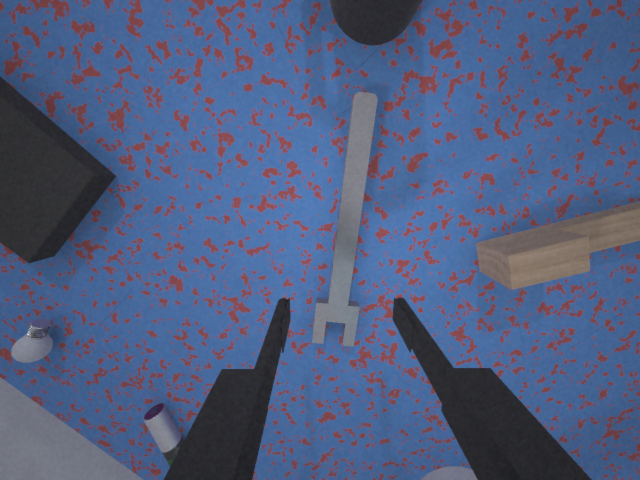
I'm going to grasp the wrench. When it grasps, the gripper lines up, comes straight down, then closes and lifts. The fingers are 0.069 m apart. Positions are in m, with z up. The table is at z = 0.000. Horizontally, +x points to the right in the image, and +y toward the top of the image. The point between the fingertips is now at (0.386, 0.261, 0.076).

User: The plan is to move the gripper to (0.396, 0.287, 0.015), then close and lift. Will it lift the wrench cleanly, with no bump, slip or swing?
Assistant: No

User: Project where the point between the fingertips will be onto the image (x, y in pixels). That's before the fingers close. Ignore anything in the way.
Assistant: (347, 248)

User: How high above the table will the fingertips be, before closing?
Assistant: 0.015 m

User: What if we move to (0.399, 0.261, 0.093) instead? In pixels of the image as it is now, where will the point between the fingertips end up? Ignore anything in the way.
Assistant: (365, 323)

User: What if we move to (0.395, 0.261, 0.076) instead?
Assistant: (355, 308)
